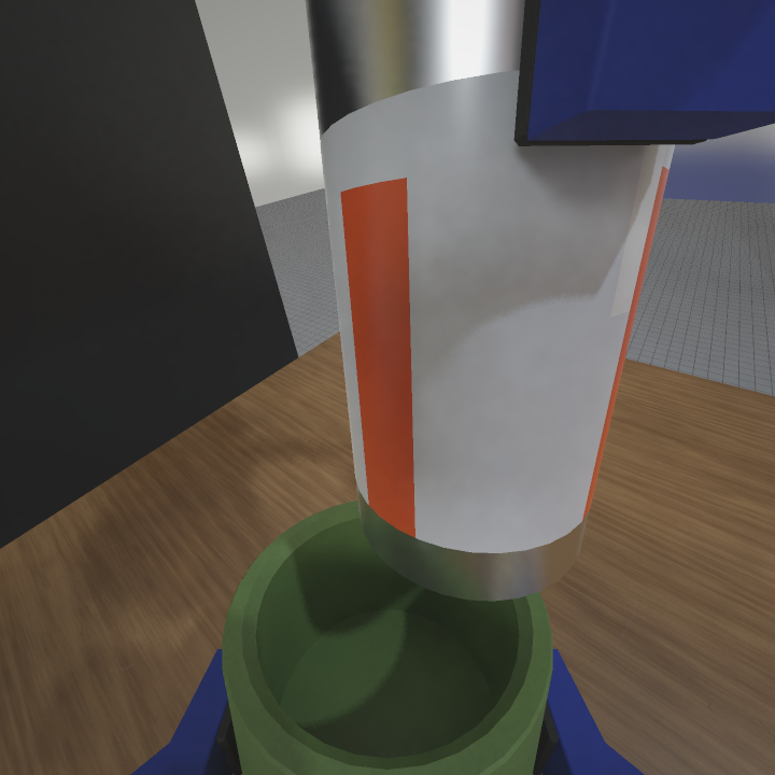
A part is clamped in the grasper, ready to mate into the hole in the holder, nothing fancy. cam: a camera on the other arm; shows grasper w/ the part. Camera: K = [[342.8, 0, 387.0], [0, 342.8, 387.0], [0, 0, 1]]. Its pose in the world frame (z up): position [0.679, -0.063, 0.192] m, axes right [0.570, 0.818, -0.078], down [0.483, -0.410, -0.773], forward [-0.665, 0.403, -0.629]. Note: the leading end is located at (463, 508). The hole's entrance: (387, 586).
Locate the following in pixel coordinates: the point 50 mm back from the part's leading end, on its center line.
(477, 219)
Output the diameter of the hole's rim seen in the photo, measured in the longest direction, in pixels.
265 px
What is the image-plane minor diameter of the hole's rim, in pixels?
237 px
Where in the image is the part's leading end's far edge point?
(458, 455)
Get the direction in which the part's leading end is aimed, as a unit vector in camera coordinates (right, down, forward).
[0.05, 0.92, 0.39]
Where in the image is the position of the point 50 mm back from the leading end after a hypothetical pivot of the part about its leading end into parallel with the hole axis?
(484, 223)
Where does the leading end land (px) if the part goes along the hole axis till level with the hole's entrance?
(459, 567)
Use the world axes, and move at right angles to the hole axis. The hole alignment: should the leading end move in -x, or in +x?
-x
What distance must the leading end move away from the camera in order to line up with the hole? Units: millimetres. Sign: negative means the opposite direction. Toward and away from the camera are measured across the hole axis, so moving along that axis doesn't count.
-6.5
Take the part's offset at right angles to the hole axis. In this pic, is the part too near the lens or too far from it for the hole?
Too far
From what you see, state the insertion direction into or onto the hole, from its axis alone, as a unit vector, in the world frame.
[0.27, -0.28, -0.92]
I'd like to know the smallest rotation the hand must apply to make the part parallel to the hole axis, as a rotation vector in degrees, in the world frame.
[-6, -4, -1]
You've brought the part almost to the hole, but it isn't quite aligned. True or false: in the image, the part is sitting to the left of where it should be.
False
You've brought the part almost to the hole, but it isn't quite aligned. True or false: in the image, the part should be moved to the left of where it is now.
True
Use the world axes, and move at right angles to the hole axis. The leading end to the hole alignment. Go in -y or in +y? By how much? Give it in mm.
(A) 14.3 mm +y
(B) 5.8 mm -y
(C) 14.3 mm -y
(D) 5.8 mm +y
C
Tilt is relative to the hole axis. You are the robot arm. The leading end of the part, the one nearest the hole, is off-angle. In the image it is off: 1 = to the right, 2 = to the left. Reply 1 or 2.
1
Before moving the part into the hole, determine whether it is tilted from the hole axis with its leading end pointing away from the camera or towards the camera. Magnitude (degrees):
Away, 7°
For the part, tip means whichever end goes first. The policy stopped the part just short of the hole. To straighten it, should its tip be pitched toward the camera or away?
Its tip should be pitched toward the camera.
